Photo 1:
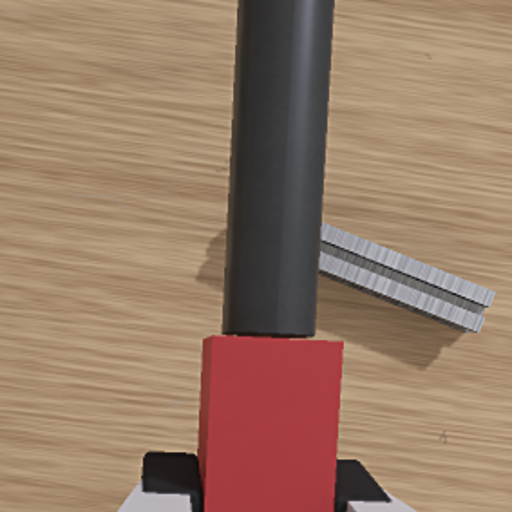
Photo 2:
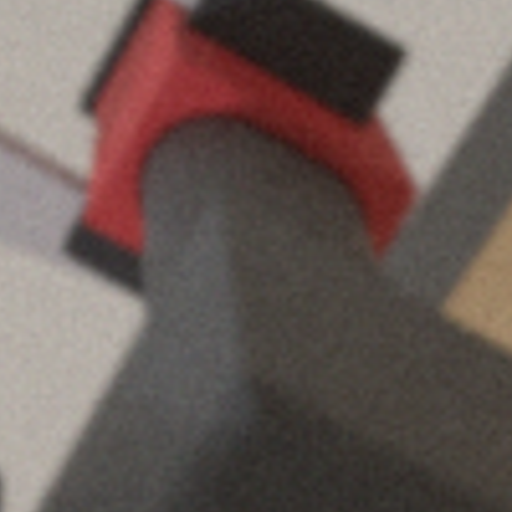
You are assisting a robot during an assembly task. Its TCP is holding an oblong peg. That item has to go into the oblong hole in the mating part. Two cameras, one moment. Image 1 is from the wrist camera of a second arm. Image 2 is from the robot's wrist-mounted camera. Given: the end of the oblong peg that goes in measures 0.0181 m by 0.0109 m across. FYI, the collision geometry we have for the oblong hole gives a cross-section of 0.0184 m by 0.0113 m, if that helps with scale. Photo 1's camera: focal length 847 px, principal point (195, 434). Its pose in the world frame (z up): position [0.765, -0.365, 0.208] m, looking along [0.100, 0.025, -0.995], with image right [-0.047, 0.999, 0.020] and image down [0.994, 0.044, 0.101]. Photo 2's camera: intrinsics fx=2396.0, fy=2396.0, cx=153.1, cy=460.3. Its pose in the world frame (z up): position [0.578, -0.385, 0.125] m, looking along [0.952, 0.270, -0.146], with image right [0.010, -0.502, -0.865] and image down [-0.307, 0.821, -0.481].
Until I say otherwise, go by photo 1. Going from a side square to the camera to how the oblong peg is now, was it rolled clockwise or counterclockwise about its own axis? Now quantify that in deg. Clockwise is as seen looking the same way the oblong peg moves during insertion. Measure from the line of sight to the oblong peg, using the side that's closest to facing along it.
7° counterclockwise
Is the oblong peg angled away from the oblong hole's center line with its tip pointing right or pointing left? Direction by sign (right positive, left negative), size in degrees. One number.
0
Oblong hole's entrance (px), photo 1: (266, 340)
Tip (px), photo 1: (266, 335)
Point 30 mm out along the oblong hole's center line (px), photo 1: (279, 95)
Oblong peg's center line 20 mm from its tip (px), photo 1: (275, 173)
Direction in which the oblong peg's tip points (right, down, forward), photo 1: [-0.05, 1.00, 0.09]
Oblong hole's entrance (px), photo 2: (252, 207)
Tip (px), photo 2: (252, 208)
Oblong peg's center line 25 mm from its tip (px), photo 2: (267, 286)
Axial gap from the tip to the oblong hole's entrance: 0.6 mm
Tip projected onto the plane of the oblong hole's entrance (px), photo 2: (252, 207)
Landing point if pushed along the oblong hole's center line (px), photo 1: (266, 340)
